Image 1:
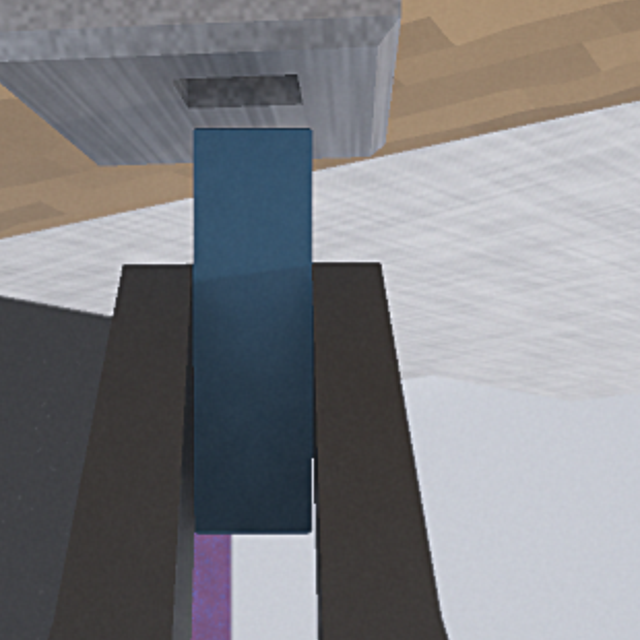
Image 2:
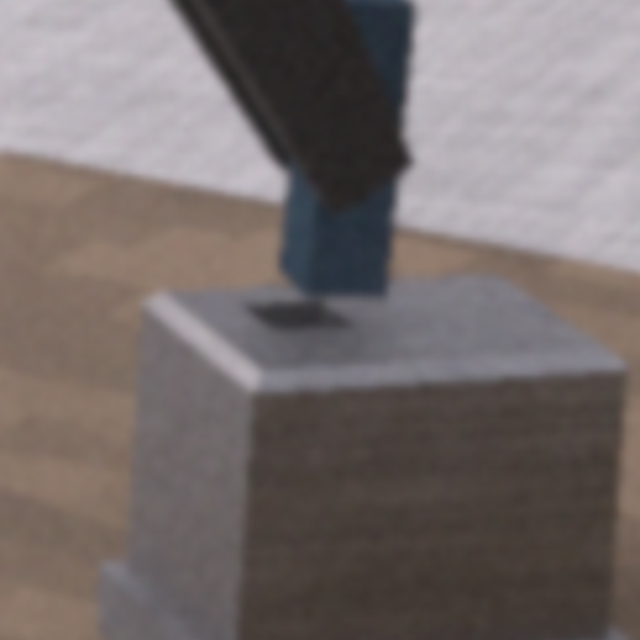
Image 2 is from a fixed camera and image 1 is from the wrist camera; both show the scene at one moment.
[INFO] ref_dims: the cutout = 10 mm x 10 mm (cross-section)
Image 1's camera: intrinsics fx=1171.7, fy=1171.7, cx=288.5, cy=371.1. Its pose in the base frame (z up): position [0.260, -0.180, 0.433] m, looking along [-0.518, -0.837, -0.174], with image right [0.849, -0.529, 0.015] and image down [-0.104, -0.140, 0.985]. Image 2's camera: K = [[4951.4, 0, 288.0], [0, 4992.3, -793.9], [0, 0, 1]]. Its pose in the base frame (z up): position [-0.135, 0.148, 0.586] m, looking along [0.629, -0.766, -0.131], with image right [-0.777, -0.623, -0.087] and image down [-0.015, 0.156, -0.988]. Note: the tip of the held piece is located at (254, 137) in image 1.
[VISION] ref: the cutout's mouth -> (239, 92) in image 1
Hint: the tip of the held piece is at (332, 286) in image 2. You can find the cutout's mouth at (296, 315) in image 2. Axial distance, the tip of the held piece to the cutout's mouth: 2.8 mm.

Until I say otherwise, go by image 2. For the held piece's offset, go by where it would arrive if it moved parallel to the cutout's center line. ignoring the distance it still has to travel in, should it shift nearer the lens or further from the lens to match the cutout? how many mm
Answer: nearer the lens, 2.5 mm
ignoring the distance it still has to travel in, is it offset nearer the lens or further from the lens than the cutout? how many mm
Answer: further from the lens, 2.5 mm
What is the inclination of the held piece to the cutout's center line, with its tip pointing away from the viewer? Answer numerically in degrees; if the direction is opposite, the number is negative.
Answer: 1
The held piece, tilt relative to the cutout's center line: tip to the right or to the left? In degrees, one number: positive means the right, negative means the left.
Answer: -2
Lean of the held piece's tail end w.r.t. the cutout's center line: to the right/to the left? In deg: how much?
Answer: right, 2°
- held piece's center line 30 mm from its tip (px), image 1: (254, 485)
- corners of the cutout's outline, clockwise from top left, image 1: (170, 79), (297, 74), (303, 104), (188, 108)
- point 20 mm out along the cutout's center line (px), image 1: (245, 335)
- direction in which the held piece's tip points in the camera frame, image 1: [0.00, -1.00, -0.02]
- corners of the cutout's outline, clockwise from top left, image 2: (238, 304), (320, 300), (355, 326), (272, 331)
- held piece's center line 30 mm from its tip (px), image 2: (359, 21)
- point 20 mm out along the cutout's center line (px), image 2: (308, 137)
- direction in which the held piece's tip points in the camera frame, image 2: [-0.10, 0.99, 0.08]
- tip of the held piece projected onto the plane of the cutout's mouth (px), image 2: (330, 311)
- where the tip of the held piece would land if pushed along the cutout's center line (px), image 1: (253, 104)
